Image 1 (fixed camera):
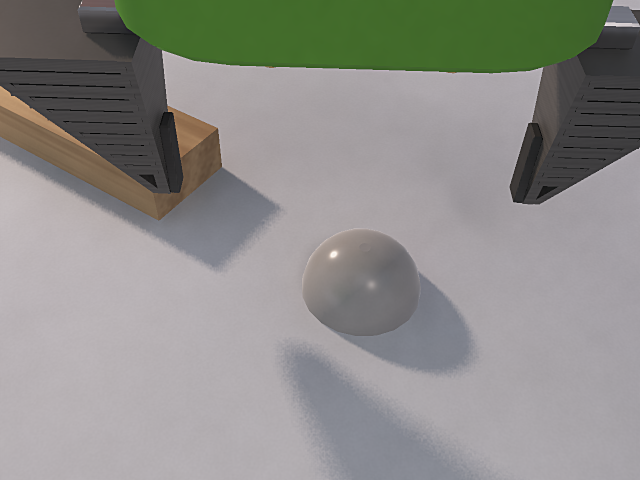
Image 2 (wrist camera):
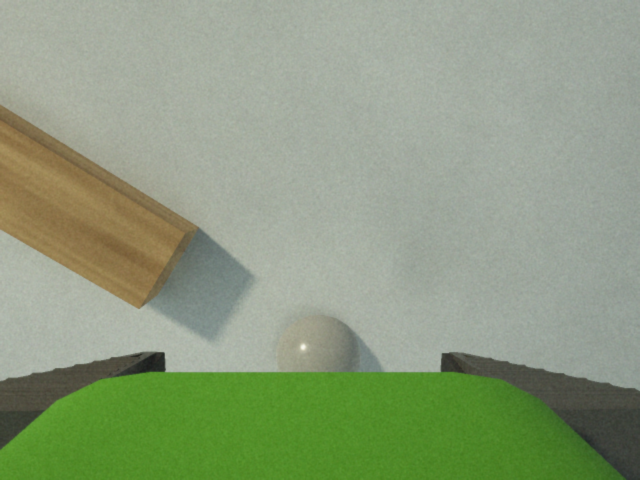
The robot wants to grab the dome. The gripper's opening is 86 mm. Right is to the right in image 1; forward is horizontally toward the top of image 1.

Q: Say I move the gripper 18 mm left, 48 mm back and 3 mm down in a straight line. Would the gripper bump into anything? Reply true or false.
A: false
